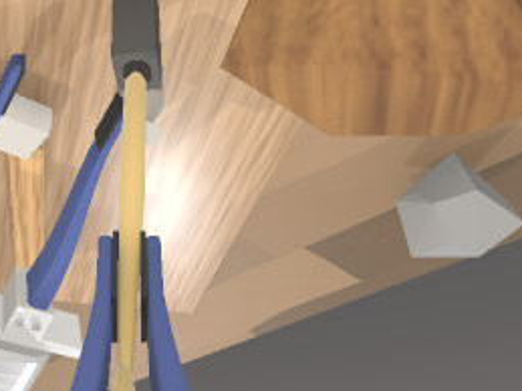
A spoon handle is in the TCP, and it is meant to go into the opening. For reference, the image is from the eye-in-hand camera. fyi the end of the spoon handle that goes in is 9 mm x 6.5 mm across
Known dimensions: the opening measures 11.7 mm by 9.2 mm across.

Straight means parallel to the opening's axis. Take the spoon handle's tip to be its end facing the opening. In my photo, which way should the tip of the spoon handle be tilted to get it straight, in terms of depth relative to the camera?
Toward the camera
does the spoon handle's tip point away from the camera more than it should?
yes
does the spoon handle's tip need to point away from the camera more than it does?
no
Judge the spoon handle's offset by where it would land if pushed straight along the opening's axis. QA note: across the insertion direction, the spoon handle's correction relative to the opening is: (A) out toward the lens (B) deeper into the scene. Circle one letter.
B
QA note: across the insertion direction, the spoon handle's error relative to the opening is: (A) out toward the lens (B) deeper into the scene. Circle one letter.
A
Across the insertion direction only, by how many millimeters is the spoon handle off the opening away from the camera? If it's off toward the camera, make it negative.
-5.6 mm
